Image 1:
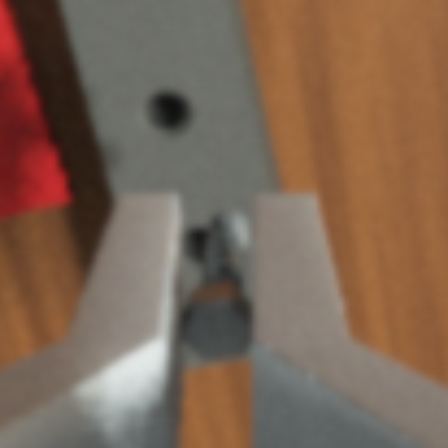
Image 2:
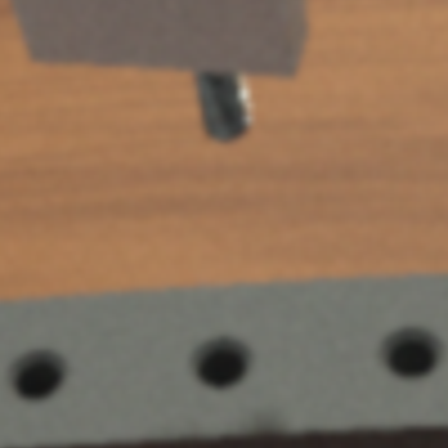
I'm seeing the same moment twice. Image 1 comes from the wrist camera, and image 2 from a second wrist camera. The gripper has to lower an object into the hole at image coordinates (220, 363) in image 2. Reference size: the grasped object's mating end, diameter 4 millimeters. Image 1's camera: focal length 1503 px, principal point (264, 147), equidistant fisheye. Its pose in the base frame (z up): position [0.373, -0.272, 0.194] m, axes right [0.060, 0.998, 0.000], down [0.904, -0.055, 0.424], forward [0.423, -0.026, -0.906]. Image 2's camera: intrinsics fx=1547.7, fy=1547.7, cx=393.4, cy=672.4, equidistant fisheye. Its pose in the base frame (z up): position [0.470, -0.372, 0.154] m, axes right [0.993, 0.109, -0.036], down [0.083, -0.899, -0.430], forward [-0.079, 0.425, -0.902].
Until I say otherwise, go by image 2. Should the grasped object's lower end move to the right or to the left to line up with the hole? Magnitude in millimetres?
left, 4.5 mm
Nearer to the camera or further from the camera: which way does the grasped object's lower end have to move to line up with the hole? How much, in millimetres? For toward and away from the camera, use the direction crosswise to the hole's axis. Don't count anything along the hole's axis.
nearer, 6.5 mm
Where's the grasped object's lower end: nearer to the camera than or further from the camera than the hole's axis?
further
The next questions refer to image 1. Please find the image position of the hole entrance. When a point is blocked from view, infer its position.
(165, 114)
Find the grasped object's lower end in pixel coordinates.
(228, 227)
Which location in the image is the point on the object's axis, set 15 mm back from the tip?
(220, 305)
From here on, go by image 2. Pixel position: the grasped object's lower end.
(227, 127)
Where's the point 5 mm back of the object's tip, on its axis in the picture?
(219, 85)
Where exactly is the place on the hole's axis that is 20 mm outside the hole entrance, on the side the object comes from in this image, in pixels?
(190, 221)
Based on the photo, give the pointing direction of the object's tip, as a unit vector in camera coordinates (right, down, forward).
[0.04, 0.41, 0.91]
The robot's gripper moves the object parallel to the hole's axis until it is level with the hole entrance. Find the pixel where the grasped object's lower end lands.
(257, 302)
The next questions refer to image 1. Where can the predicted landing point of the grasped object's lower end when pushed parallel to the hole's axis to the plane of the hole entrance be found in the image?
(233, 129)
